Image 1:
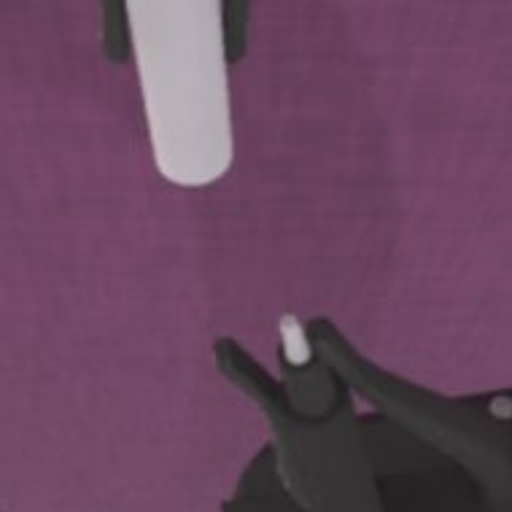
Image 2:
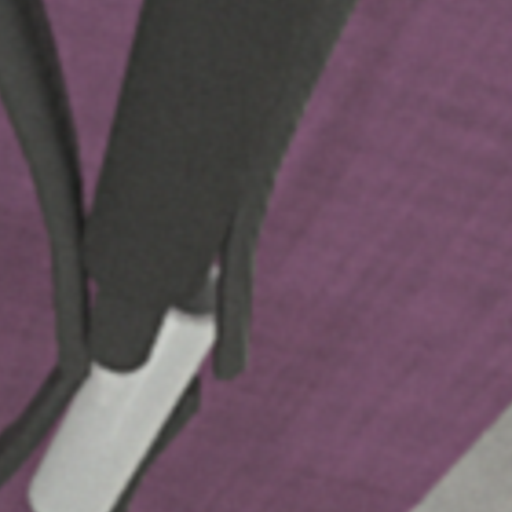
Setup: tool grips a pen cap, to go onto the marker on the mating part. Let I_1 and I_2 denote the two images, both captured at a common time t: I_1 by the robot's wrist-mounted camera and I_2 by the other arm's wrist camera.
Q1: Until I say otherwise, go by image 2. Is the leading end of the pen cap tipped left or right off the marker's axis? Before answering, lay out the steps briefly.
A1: Leading end at (189, 286)
30 mm back along its center line: (106, 433)
If it were straight, that would be at (140, 422)
The difference has a component of 29.1 px left
At about 7.88 px/mm, that's 29.1 / 7.88 = 3.7 mm
Its rear end leans asin(3.7 / 30) = 7° that way, so its leading end points right
=> right

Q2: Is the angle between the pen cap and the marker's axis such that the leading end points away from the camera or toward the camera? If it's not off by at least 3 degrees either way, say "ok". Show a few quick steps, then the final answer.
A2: Leading end at (189, 286)
30 mm back along its center line: (106, 433)
If it were straight, that would be at (140, 422)
The difference has a component of 22.8 px toward the camera
At about 6.66 px/mm, that's 22.8 / 6.66 = 3.4 mm
Its rear end leans asin(3.4 / 30) = 7° that way, so its leading end points away from the camera
=> away

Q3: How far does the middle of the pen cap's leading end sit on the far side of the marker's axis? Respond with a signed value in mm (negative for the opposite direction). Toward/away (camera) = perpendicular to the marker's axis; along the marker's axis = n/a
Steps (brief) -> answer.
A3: Image 2: leading end at (189, 286), marker at (103, 395)
Image 1: leading end at (194, 153), marker at (288, 321)
Let g be the gap along the axis, d the offset away from image 2's camera, and s the offset to the right in image 2
s ≈ 4.8 mm
In image 2 it looks -14.5 mm out along the axis: 0.55 g - 0.84 d + 0.02 s = -14.5
In image 1 it looks 26.5 mm out along the axis: 0.51 g + 0.86 d - 0.02 s = 26.5
Solving: g = 10.9 mm, d = 24.5 mm
=> 24.5
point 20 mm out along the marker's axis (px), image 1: (262, 241)
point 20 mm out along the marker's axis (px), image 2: (73, 492)
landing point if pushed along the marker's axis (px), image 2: (210, 227)
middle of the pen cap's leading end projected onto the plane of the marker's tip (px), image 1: (210, 197)

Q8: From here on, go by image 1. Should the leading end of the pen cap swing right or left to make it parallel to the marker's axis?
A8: right

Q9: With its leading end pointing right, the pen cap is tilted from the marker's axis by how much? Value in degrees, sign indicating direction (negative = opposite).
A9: -7
